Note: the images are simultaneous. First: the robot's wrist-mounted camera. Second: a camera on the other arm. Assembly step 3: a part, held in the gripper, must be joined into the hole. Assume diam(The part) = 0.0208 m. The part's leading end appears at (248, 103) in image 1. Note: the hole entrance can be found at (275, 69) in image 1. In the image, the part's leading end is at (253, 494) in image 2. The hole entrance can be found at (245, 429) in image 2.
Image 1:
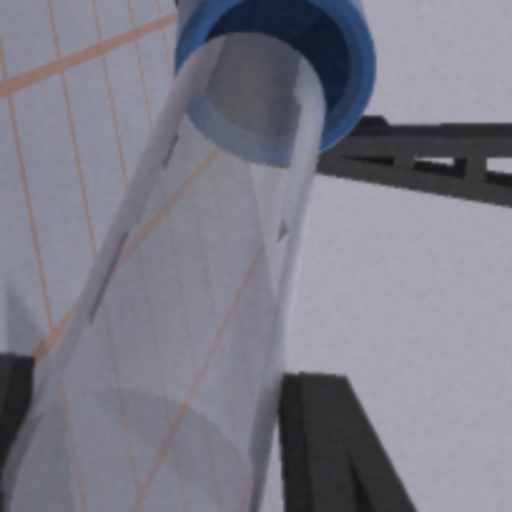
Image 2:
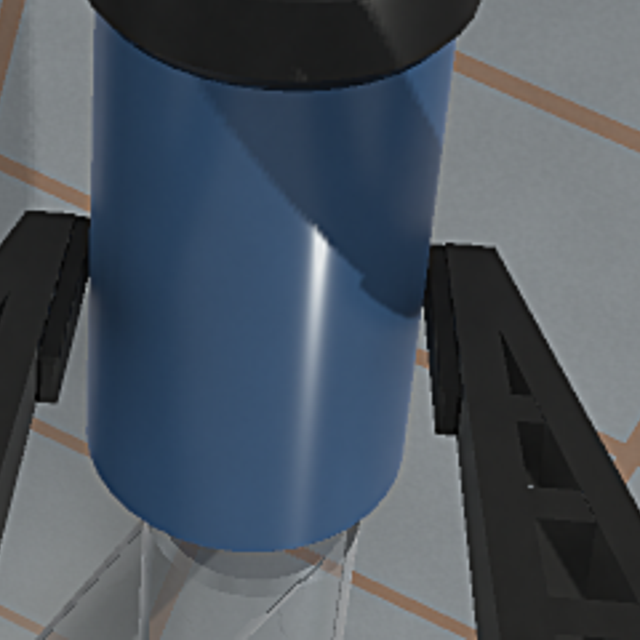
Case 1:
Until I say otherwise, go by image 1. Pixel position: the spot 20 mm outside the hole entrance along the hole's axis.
(280, 117)
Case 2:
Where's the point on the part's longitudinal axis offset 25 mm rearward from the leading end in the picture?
(229, 168)
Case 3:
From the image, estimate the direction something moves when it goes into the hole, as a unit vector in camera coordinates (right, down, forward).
[0.02, -0.28, 0.96]
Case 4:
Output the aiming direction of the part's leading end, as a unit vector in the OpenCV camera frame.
[0.13, -0.26, 0.96]
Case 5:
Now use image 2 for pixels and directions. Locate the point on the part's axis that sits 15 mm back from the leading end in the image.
(244, 589)
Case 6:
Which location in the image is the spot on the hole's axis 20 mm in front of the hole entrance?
(233, 585)
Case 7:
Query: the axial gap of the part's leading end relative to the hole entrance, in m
0.0121
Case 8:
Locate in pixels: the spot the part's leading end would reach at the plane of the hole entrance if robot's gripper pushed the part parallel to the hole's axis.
(260, 399)
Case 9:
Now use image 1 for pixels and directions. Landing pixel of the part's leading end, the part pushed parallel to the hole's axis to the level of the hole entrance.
(246, 75)
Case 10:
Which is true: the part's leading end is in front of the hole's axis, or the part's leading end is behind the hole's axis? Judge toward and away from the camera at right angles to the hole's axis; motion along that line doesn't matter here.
Behind
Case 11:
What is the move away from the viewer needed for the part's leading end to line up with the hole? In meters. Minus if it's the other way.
-0.0006
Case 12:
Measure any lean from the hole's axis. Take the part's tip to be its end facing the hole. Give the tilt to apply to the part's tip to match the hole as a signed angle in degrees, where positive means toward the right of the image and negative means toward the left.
-6°
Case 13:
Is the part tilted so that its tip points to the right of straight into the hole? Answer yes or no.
yes
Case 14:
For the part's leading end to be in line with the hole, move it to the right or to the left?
Right
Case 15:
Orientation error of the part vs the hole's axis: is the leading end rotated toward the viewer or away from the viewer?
Away
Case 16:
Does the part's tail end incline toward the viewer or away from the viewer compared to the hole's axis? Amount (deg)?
2° toward
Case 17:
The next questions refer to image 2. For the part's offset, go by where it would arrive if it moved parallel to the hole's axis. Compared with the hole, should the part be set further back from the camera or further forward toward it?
Further forward
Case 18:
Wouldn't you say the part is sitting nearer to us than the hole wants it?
No
